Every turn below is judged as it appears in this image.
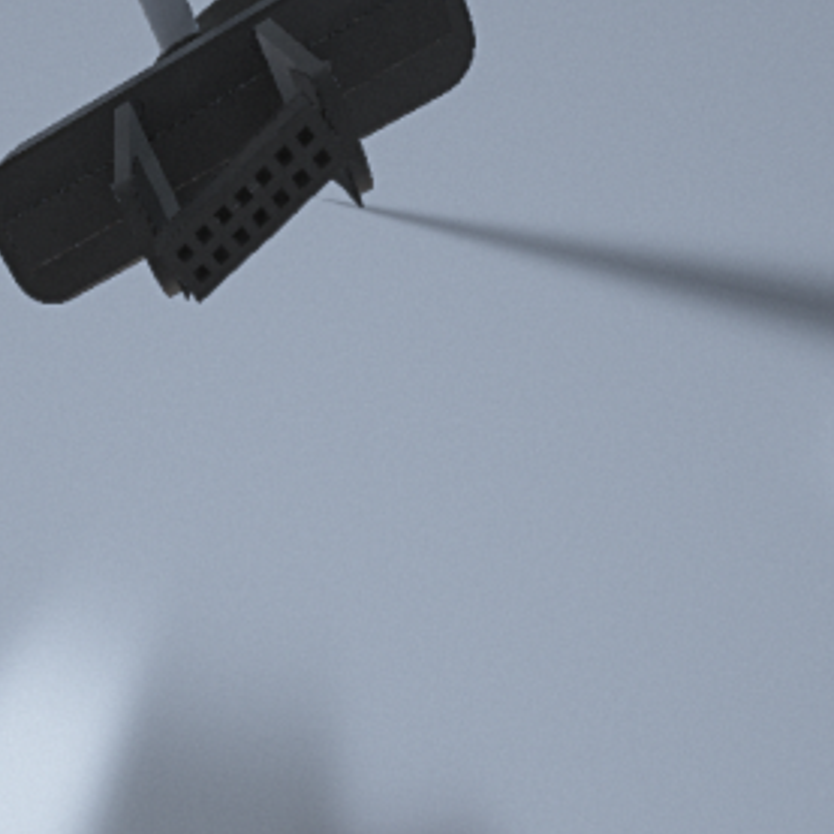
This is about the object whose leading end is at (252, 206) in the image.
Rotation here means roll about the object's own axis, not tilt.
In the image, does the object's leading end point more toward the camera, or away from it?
toward
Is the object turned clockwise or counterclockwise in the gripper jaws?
counterclockwise
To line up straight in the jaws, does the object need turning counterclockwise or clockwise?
clockwise
